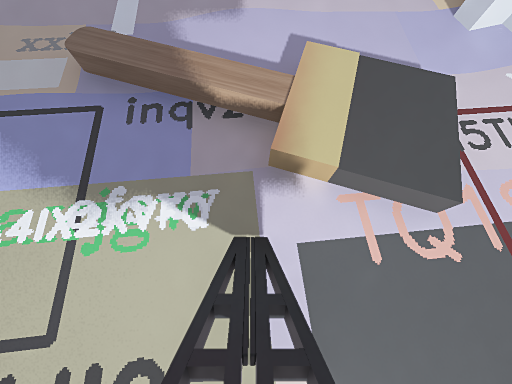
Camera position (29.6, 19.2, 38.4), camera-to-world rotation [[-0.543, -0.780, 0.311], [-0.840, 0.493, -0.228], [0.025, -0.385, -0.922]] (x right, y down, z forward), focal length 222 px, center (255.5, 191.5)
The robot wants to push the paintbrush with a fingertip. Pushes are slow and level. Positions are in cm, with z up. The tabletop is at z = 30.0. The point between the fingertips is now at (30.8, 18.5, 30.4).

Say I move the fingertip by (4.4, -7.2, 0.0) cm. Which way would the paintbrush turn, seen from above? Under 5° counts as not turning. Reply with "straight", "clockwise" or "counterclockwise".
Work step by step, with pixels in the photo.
The push goes from (250, 241) to (327, 86).
In the photo, it goes mostly up.
The center of mass is at (298, 102).
The push's line passes right of the center of mass.
Pushing up, right of the center of mass, turns it counterclockwise.
Answer: counterclockwise

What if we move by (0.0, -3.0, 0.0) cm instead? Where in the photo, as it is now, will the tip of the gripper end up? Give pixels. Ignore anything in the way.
(317, 198)
